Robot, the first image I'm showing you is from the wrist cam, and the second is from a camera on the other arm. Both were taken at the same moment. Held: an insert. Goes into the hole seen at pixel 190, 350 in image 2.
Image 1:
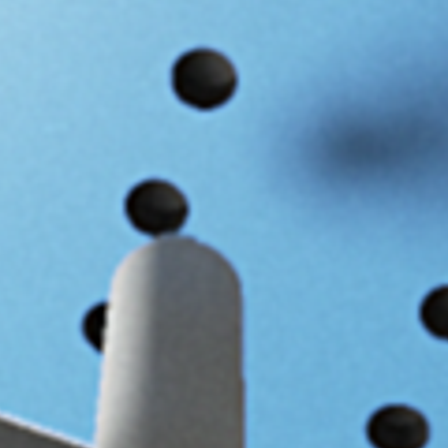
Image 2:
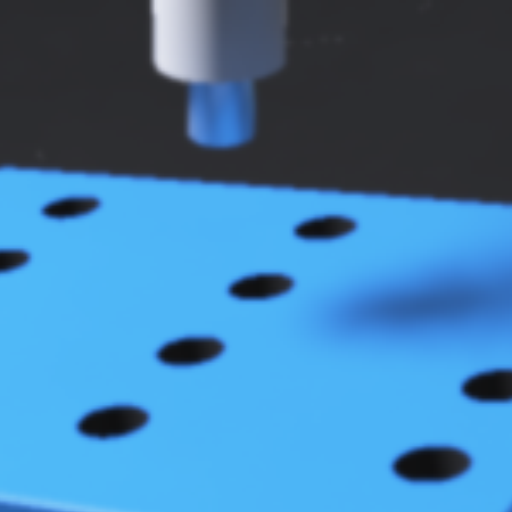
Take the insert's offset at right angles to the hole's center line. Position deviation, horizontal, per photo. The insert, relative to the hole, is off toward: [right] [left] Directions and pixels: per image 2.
Right
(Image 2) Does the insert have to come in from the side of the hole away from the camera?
Yes
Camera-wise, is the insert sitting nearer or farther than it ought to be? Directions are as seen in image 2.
farther
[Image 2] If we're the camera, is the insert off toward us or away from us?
away from us
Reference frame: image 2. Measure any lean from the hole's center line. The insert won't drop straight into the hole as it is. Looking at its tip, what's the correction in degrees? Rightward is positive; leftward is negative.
+5.7°
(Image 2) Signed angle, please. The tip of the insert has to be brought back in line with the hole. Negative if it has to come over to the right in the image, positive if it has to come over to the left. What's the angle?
-5.7°
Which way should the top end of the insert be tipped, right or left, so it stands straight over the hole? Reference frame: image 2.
It should be tipped left.
